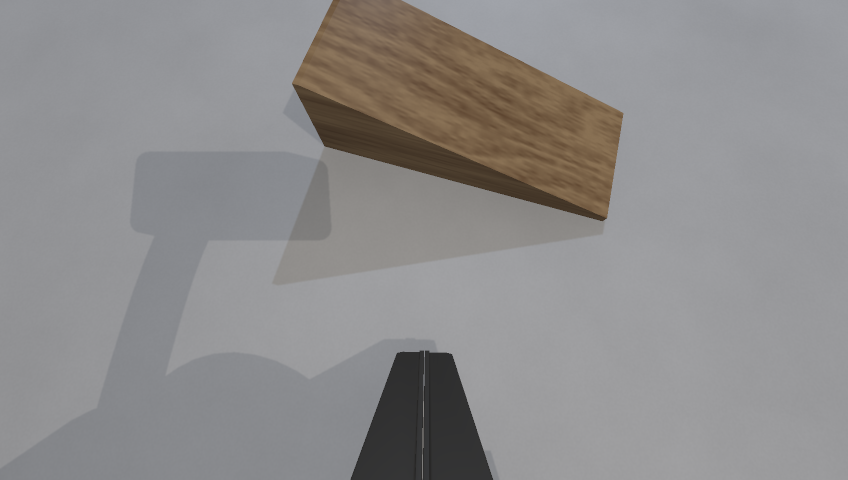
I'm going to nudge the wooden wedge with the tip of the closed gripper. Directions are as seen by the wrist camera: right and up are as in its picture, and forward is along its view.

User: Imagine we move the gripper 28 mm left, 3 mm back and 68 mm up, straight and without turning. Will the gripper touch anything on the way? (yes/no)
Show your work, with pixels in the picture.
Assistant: Path of the gripper's tip: (424, 361) to (324, 120)
Height above the table: 6 mm to 28 mm
Nothing is in the way.
Answer: no
